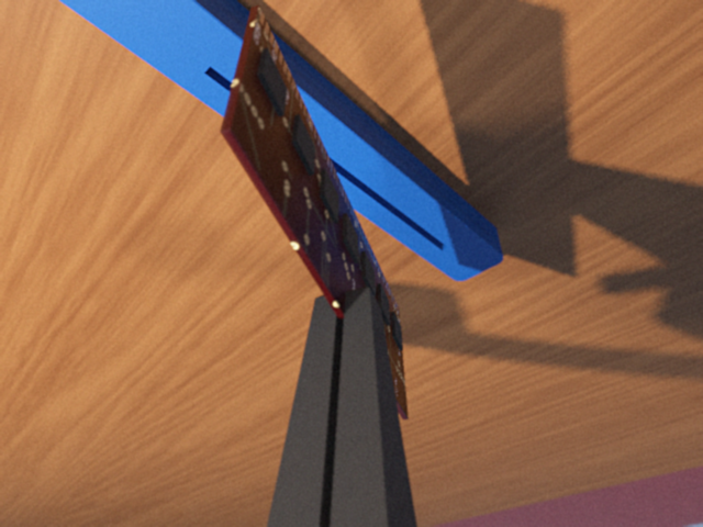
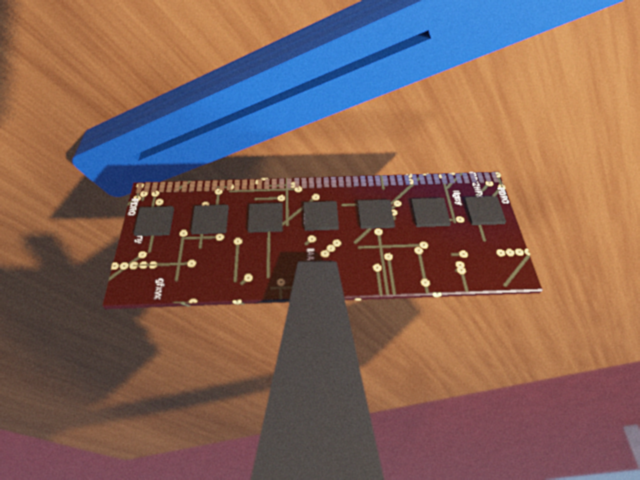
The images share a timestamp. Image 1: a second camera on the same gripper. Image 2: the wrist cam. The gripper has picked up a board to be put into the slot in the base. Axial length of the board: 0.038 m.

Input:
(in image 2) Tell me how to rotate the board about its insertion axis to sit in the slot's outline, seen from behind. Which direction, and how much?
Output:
Counterclockwise, 26 degrees
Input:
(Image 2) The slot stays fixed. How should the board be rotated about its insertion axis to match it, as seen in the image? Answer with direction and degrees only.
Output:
counterclockwise 26 degrees
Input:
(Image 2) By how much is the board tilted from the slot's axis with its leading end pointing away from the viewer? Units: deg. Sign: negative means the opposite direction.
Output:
-1
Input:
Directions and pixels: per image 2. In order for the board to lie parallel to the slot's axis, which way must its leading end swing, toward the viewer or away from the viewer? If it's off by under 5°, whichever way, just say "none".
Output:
none
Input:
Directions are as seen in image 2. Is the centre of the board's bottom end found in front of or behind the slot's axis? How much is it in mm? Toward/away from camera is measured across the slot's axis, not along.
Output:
Behind, 3.5 mm
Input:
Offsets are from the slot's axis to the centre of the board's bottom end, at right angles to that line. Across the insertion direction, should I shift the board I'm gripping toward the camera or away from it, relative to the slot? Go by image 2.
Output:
I should shift it toward the camera.
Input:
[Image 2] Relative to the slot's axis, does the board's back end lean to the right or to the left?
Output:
Right
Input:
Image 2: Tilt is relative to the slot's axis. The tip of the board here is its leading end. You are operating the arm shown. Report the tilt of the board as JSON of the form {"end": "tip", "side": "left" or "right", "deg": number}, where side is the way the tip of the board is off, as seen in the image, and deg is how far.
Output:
{"end": "tip", "side": "left", "deg": 2}
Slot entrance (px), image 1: [347, 175]
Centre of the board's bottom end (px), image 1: [345, 198]
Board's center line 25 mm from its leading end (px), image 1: [345, 276]
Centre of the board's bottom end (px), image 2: [317, 178]
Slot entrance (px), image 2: [264, 103]
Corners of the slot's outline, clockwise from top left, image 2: [135, 154], [422, 32], [425, 41], [141, 159]
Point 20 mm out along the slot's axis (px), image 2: [259, 149]
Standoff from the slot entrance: 26.3 mm
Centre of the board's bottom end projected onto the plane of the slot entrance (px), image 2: [317, 117]
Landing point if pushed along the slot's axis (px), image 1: [345, 131]
